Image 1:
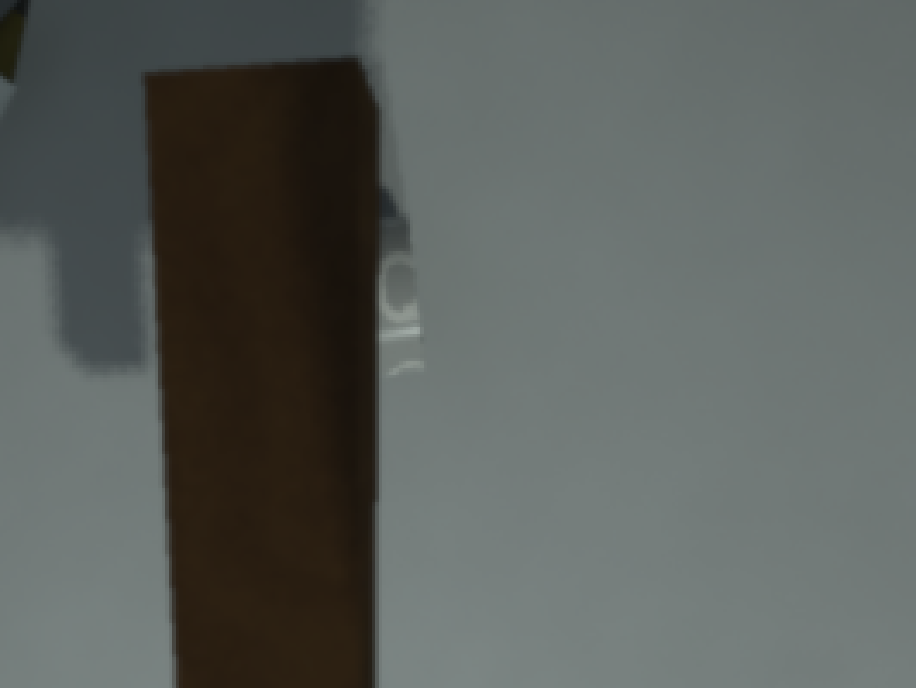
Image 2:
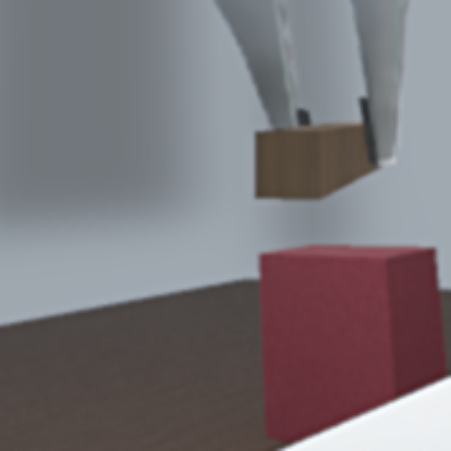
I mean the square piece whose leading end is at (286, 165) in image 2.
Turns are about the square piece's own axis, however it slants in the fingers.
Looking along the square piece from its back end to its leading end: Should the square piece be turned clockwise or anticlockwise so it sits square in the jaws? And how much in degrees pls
10.3 degrees clockwise
